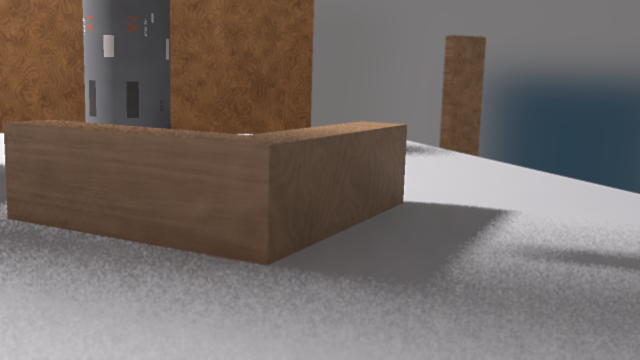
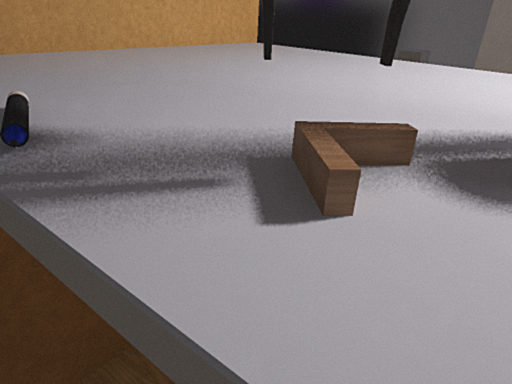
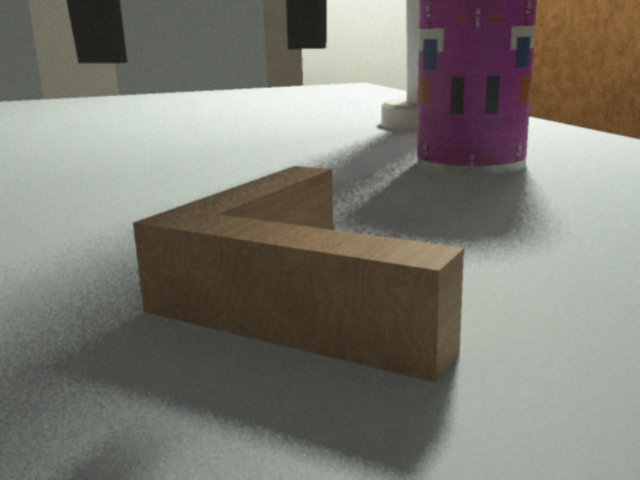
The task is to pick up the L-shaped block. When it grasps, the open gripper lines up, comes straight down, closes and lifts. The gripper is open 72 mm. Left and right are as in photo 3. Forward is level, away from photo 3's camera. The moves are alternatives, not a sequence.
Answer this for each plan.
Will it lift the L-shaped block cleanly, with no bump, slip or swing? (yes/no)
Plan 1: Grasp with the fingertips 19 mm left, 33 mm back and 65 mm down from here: no
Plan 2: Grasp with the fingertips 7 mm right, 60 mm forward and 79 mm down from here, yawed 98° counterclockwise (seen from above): no
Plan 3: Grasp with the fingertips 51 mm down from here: yes
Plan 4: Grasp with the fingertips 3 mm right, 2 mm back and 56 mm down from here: yes
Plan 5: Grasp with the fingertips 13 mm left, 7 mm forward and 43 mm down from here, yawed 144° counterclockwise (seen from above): no
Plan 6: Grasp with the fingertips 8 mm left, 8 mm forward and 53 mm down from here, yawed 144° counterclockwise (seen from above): yes
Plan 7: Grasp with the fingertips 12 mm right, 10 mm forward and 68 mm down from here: yes
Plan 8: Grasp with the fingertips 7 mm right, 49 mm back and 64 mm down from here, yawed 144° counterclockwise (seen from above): no
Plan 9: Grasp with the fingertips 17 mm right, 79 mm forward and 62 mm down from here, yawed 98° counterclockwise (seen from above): yes
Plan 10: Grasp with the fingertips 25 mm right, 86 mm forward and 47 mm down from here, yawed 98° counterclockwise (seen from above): no
